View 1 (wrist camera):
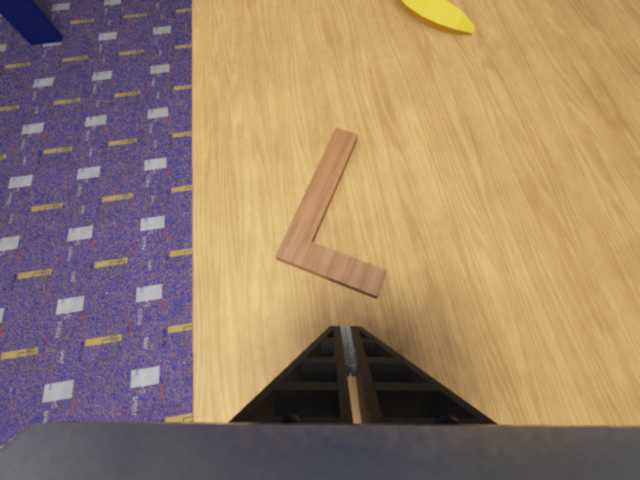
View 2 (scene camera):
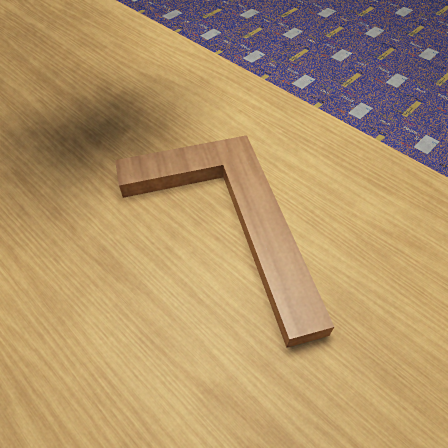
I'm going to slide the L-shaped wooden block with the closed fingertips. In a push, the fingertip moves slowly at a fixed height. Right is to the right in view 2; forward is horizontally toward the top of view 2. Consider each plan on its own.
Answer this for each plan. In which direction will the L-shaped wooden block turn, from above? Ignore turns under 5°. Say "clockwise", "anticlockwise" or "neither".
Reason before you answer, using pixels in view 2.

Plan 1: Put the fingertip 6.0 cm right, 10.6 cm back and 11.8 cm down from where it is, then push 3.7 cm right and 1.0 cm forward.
Center of mass: [231, 205]
Path: [217, 234] to [276, 221]
Looking along the push, its line passes 2.0 cm right of the center of mass.
Pushing on the right turns it counterclockwise.
Answer: anticlockwise

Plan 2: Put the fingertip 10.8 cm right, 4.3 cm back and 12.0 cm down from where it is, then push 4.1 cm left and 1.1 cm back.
Center of mass: [231, 205]
Path: [285, 163] to [228, 174]
Looking along the push, its line passes 2.9 cm right of the center of mass.
Pushing on the right turns it counterclockwise.
Answer: anticlockwise

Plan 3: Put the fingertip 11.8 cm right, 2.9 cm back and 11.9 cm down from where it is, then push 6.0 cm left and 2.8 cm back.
Center of mass: [231, 205]
Path: [296, 149] to [214, 178]
Looking along the push, its line passes 2.8 cm right of the center of mass.
Pushing on the right turns it counterclockwise.
Answer: anticlockwise
